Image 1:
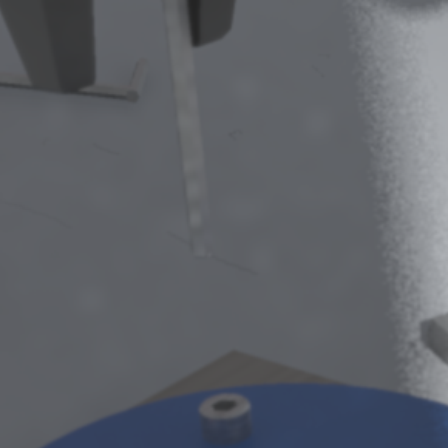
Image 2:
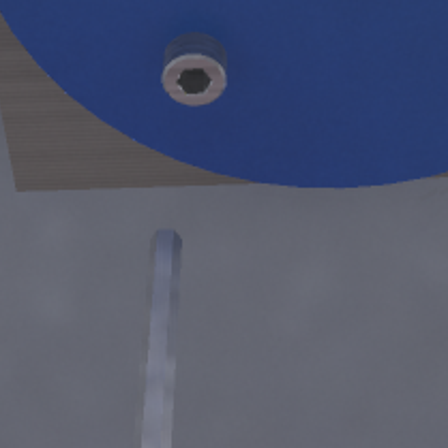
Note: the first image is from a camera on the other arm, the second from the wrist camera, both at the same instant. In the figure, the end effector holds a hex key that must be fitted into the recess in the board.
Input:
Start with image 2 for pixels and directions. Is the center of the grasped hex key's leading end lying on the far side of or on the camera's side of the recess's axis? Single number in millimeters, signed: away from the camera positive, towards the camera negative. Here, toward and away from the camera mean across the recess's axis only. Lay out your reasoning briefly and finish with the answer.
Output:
Image 2: tip at (166, 238), recess at (194, 82)
Image 1: tip at (202, 253), recess at (224, 404)
Let g be the gap along the axis, d the offset away from image 2's camera, and s the offset to the right in image 2
s ≈ -2.4 mm
In image 2 it looks 19.1 mm out along the axis: 0.59 g + 0.8 d + 0.01 s = 19.1
In image 1 it looks 25.4 mm out along the axis: 0.88 g + 0.37 d - 0.28 s = 25.4
Solving: g = 26.2 mm, d = 4.6 mm
So: 4.6
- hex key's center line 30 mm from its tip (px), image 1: (182, 72)
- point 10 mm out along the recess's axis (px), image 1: (218, 353)
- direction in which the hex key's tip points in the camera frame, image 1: [0.17, 0.86, 0.49]
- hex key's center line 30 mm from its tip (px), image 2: (152, 441)
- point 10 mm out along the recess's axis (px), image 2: (191, 127)
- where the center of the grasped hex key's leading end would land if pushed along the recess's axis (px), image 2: (175, 106)
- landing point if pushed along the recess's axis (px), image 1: (218, 392)
